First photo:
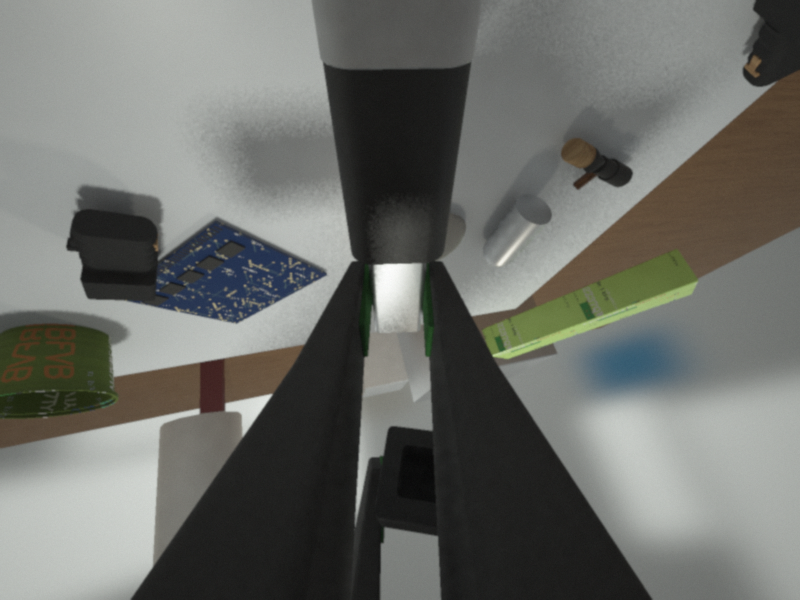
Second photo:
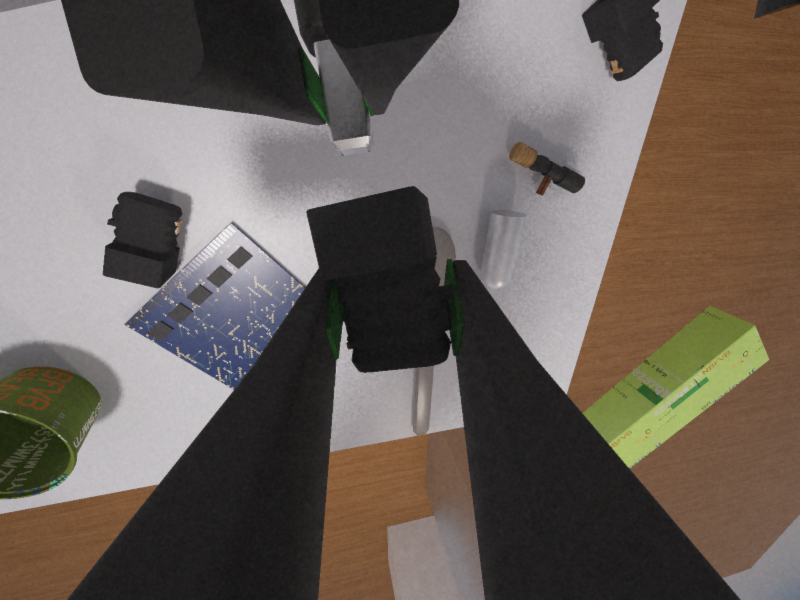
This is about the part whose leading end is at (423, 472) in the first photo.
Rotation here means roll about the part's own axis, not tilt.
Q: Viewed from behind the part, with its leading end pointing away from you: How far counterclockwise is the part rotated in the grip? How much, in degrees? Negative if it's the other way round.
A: 12
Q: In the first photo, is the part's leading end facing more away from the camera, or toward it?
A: toward
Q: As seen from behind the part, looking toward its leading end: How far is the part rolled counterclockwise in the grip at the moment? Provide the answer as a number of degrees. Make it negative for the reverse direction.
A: 12
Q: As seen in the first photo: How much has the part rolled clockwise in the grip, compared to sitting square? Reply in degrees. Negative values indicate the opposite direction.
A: 12
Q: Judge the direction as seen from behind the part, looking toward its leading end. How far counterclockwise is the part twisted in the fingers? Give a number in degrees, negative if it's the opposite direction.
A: 12
